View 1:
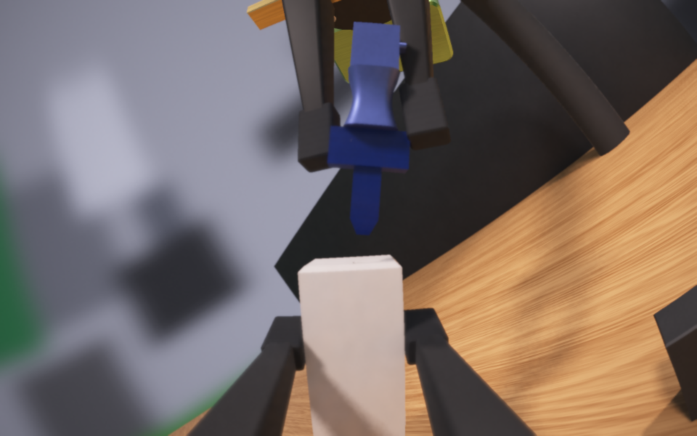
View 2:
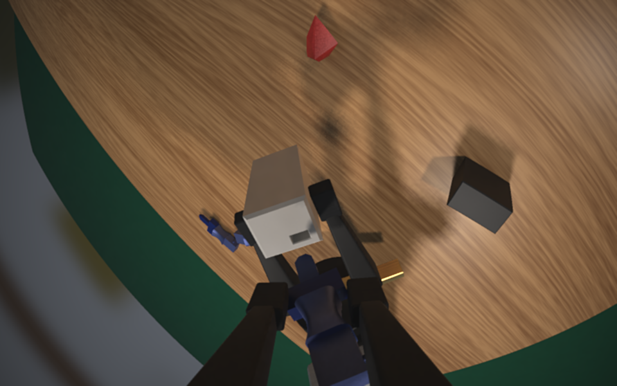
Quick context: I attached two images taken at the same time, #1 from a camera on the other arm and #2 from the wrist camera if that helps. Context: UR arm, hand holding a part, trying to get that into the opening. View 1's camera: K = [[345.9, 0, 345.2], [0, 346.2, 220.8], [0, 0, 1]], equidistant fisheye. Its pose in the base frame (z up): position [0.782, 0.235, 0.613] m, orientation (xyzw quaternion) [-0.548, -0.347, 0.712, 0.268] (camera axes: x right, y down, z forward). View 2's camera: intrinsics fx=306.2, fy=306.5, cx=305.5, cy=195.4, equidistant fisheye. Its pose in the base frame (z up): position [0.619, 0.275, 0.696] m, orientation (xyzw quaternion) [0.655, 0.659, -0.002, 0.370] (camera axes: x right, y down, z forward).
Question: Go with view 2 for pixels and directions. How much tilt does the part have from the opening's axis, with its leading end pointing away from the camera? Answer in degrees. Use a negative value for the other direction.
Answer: 2

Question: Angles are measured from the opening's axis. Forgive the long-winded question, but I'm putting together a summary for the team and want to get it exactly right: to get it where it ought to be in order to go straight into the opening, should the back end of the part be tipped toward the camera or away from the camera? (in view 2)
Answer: Away

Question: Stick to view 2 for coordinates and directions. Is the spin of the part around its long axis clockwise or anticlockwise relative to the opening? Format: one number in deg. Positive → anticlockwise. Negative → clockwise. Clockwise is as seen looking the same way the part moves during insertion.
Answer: 2

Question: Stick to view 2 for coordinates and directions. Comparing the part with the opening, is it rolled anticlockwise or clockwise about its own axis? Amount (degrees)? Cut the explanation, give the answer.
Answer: 2° anticlockwise

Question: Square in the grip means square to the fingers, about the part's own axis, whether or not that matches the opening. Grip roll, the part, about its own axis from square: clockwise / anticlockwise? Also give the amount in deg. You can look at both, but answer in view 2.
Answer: 17° anticlockwise

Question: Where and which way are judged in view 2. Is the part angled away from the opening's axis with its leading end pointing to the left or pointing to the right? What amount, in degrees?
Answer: 7° left

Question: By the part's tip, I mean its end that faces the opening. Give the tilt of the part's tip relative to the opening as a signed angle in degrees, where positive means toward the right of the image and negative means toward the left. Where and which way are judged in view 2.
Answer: -7°

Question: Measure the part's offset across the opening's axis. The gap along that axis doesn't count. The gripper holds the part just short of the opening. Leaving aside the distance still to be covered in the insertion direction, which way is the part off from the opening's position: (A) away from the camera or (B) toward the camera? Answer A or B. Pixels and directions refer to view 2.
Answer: A
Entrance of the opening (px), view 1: (368, 261)
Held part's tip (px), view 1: (362, 234)
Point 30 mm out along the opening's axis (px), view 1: (361, 149)
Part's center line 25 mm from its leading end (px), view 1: (369, 138)
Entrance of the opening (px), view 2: (300, 237)
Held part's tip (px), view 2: (302, 256)
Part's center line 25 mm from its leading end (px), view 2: (317, 300)
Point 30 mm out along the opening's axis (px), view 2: (306, 290)
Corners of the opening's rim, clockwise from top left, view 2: (289, 236), (307, 230), (311, 238), (293, 243)
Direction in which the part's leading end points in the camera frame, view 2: [-0.21, -0.42, 0.88]
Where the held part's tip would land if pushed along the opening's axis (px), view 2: (301, 245)
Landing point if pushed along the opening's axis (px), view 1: (364, 263)
